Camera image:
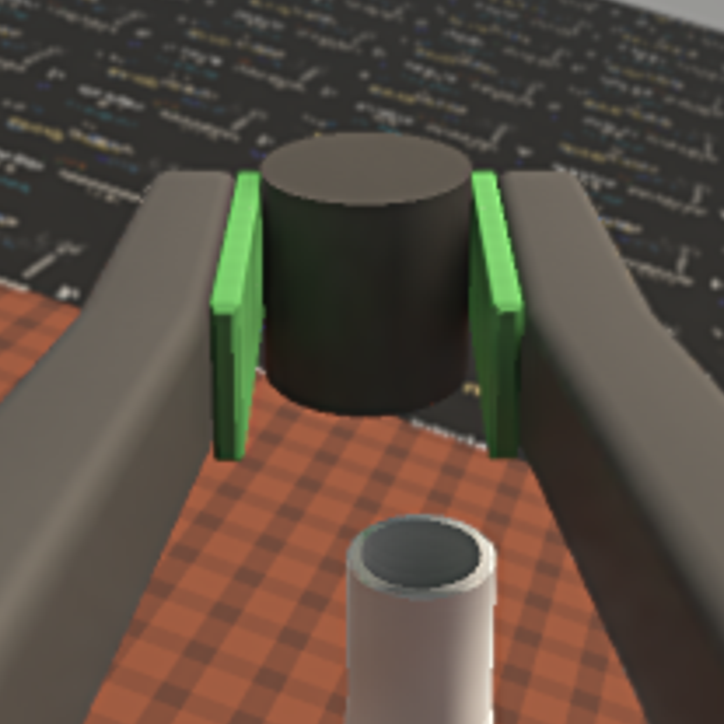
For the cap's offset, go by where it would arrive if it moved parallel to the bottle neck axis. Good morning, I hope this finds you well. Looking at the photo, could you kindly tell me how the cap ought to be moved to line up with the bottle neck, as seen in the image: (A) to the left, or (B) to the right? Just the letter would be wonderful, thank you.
B
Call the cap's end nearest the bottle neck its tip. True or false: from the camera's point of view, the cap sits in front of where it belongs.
False
